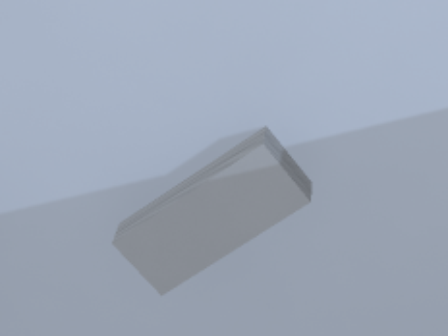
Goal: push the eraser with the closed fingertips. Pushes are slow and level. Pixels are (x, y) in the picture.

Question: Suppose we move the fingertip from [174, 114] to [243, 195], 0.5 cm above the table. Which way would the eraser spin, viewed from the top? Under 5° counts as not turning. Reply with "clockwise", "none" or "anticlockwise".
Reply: clockwise
